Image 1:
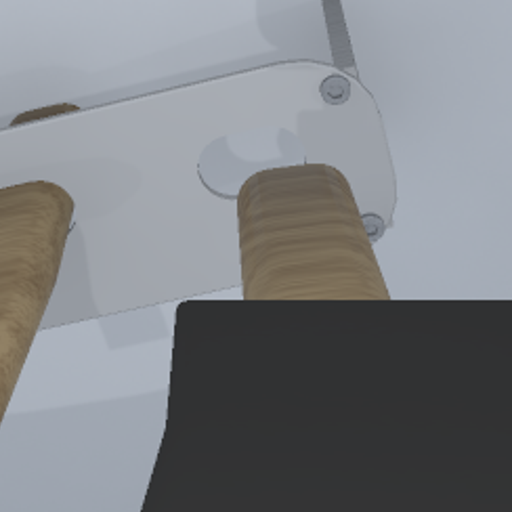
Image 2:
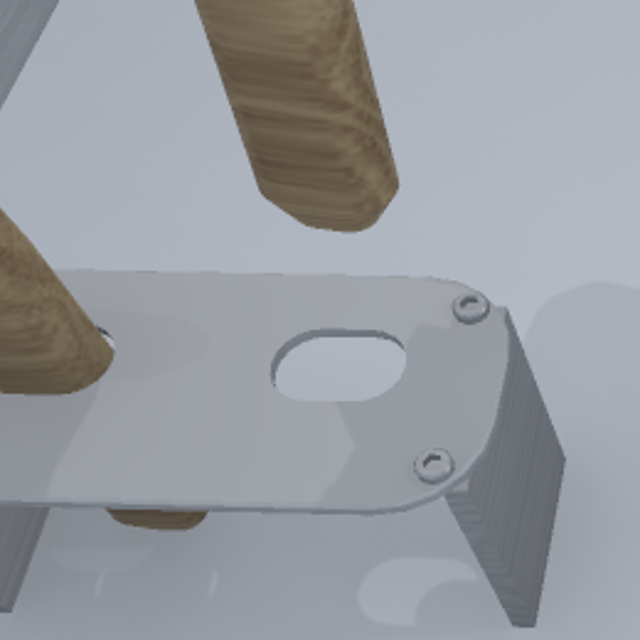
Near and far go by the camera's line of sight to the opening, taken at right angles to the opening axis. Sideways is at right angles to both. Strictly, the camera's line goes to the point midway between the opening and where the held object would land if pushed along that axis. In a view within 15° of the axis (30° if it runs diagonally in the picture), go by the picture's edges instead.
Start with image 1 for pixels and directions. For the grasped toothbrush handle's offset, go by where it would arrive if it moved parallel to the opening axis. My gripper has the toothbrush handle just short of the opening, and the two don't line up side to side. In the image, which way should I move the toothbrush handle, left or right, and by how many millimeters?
Left, 5.4 mm
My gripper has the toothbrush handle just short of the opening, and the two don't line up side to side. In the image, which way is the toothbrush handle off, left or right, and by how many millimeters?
Right, 5.4 mm
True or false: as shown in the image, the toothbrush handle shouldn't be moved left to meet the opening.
False
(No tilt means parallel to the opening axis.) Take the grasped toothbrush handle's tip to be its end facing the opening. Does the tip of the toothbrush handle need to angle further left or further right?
Further right
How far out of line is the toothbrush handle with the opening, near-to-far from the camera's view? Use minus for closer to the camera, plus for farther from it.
-5.6 mm
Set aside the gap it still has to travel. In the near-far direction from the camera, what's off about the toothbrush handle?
It's too near the camera.
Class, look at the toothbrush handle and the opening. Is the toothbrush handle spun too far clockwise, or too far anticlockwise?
clockwise
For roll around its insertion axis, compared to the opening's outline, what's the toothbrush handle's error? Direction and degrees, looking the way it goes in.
Clockwise 7°
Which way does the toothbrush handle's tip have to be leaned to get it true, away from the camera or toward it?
Toward
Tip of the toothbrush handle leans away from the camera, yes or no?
Yes
